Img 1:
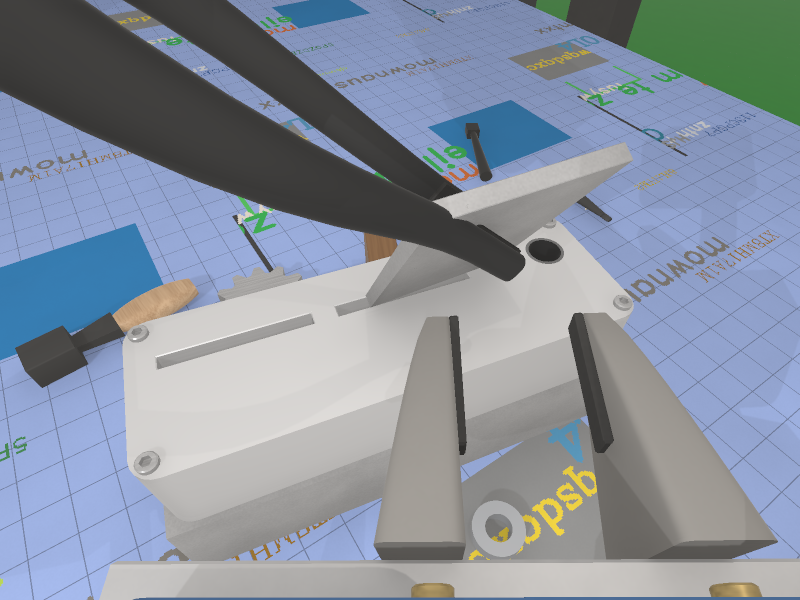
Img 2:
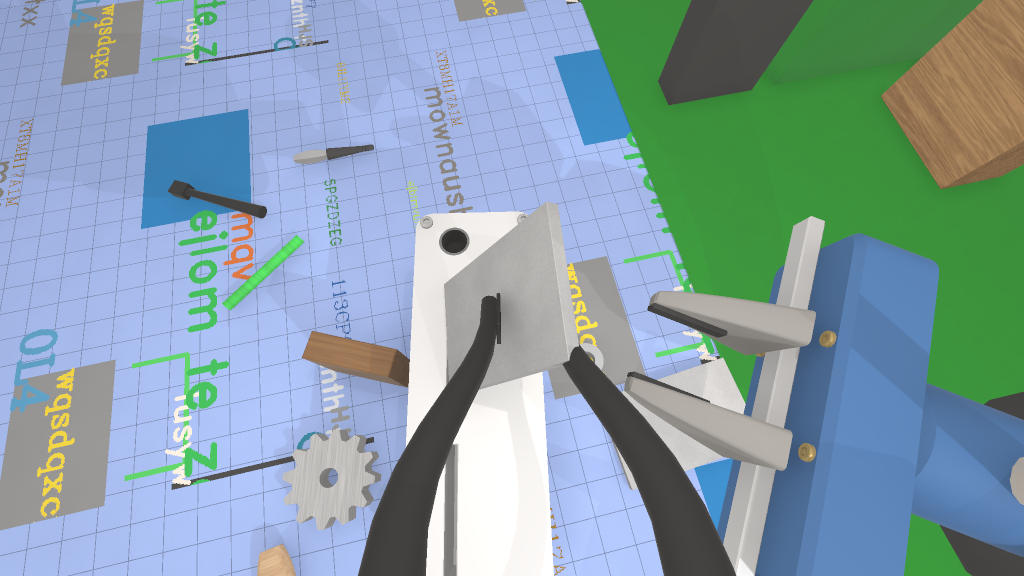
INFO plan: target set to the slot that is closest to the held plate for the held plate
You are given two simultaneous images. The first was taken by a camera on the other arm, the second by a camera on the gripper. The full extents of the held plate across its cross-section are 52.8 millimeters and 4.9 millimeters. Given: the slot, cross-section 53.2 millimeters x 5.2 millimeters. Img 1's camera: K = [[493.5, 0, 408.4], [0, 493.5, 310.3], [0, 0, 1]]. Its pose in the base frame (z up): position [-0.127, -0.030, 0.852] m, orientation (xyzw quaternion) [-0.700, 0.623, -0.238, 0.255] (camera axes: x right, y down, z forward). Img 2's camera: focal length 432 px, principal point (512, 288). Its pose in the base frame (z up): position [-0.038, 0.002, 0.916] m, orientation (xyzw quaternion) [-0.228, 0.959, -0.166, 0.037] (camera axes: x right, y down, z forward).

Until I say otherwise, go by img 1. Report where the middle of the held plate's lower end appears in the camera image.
(431, 278)
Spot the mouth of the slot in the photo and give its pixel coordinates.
(404, 291)
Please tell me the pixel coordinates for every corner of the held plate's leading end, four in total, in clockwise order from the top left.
(365, 295), (487, 252), (492, 263), (370, 307)
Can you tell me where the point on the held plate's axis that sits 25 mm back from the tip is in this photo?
(451, 259)
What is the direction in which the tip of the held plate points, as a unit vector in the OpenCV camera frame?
[-0.23, 0.19, 0.95]
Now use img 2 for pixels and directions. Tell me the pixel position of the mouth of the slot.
(452, 362)
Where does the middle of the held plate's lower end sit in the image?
(451, 337)
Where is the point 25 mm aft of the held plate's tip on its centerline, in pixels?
(475, 324)
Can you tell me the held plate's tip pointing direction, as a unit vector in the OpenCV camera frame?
[-0.53, 0.32, 0.79]
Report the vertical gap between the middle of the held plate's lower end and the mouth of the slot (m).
0.0020 m
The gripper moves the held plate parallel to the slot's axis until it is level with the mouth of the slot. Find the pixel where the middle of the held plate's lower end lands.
(451, 338)
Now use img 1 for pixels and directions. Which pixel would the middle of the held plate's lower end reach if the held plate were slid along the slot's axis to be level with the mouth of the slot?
(431, 282)
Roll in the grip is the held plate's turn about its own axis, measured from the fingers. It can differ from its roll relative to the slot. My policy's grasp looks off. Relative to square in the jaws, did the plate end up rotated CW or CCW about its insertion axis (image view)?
CCW
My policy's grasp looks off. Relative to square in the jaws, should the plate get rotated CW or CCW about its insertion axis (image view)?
CW
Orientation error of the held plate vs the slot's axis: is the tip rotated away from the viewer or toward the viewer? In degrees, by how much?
away, 29°
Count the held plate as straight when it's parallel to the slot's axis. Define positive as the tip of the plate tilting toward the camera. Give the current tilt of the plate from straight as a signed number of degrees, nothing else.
-29
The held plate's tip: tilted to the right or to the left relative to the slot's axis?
left
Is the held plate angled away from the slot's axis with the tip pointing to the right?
no
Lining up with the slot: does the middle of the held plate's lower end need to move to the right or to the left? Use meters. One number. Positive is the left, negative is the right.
+0.0101
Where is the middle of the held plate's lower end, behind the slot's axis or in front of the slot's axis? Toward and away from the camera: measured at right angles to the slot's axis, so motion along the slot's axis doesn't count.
behind
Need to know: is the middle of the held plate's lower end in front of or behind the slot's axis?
behind
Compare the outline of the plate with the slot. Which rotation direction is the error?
Counterclockwise
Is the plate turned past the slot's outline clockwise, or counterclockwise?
counterclockwise
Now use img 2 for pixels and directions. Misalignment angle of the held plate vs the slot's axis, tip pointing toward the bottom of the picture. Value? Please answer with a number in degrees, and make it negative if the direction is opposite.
+2
